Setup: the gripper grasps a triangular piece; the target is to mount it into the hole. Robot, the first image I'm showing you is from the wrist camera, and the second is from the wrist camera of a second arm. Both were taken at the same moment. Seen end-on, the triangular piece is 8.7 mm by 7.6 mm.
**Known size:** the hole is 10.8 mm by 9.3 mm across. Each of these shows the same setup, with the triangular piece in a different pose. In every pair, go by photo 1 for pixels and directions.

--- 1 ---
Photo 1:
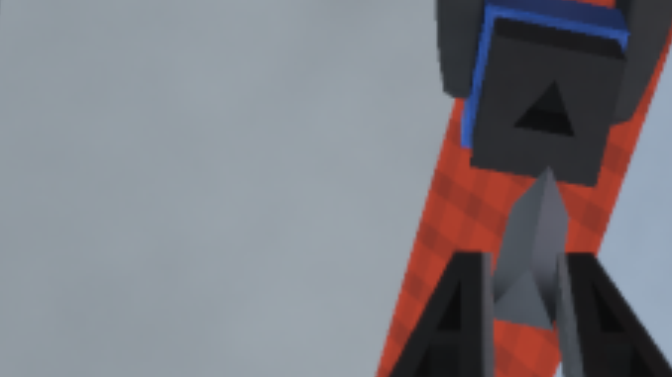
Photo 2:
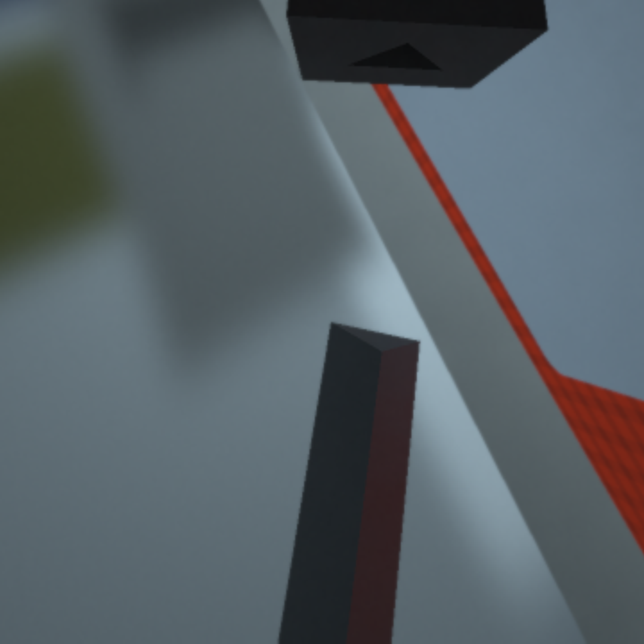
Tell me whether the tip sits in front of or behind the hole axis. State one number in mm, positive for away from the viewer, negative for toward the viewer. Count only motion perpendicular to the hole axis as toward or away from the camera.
+2.9
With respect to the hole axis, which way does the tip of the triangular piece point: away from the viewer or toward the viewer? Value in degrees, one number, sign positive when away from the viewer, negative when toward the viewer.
+5
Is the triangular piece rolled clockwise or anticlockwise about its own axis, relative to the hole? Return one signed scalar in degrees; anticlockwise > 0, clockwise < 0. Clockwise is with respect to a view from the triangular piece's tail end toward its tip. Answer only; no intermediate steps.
+1
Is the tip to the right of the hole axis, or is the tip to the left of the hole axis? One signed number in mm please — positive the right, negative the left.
-2.5
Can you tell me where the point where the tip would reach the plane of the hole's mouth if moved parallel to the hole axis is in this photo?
(535,132)
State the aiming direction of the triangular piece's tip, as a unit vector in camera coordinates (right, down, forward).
[0.01, -0.37, 0.93]
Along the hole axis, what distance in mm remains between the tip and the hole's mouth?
25.2 mm

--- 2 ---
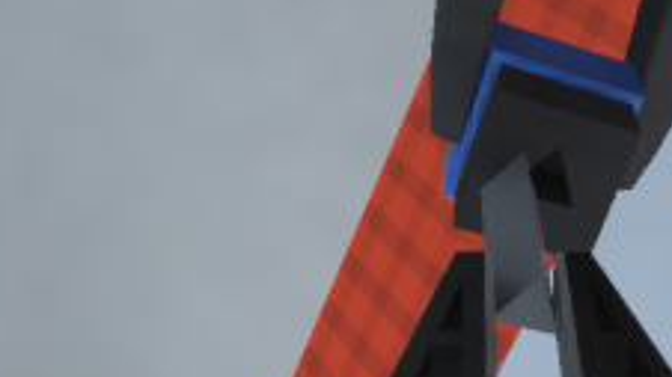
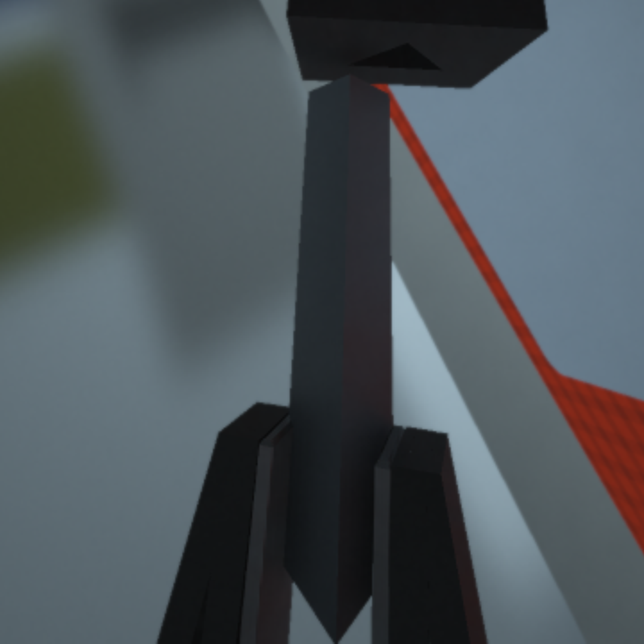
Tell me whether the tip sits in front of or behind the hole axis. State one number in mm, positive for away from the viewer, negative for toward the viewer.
-1.9
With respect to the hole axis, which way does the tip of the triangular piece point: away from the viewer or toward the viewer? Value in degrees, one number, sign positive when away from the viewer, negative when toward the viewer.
+1
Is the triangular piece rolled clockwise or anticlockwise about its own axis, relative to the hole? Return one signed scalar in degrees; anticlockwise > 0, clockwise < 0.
+1
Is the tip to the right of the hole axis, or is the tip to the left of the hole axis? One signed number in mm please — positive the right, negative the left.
-4.7
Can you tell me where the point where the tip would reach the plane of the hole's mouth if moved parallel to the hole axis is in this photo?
(513,172)
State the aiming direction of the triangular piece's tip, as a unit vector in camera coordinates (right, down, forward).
[-0.14, -0.45, 0.88]
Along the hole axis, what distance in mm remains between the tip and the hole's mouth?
3.1 mm

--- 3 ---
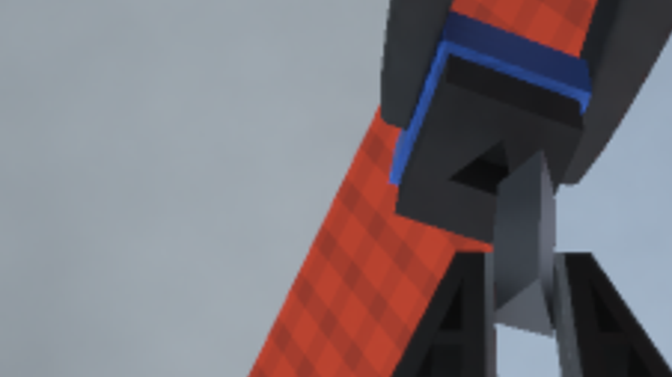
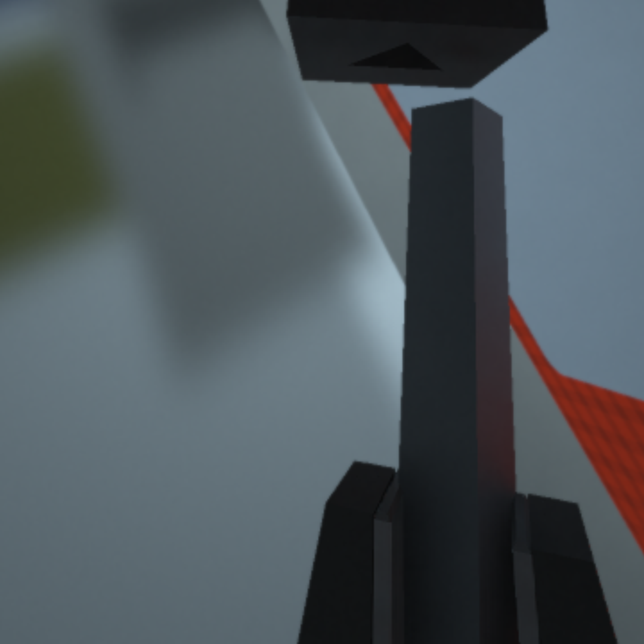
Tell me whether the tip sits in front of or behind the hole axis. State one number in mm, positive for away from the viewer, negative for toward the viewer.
-2.1
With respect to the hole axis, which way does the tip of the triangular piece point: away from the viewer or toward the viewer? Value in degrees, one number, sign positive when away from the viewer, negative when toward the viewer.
+1
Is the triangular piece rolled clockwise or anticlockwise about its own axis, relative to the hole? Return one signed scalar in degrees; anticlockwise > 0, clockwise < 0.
+4
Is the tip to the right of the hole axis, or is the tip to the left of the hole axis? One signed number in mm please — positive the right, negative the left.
+6.5
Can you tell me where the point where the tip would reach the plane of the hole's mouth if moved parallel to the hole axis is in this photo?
(531,160)
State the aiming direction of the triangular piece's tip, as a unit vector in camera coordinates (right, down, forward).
[-0.05, -0.48, 0.88]
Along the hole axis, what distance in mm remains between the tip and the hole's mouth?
5.4 mm

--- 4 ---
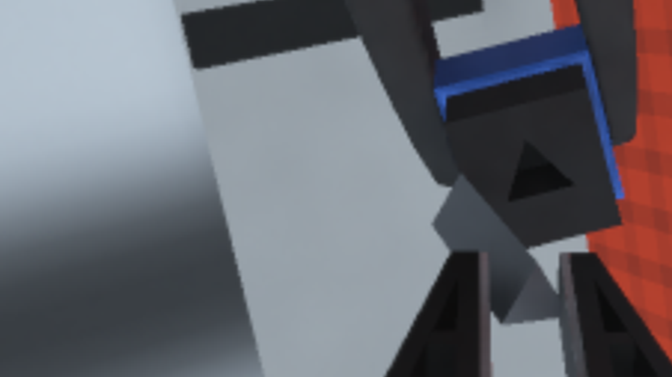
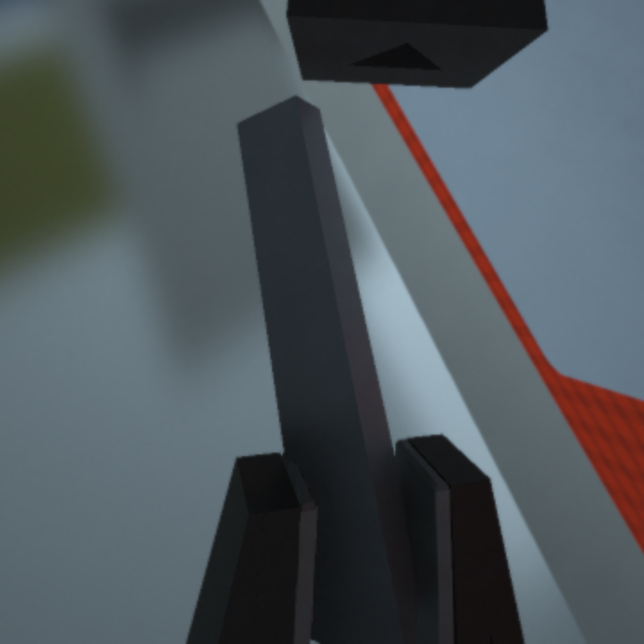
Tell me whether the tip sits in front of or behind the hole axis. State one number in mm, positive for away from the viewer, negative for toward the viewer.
+1.6
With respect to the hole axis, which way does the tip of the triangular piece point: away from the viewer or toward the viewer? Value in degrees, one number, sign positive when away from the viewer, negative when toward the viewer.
+5
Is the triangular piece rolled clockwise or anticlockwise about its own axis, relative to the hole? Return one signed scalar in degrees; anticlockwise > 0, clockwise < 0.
-17
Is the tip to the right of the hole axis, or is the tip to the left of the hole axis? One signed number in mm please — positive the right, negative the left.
-11.3
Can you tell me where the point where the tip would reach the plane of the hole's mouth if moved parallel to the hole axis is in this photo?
(461,188)
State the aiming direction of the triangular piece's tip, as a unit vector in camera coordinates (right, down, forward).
[-0.38, -0.32, 0.87]
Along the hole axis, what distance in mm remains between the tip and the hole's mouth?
5.9 mm
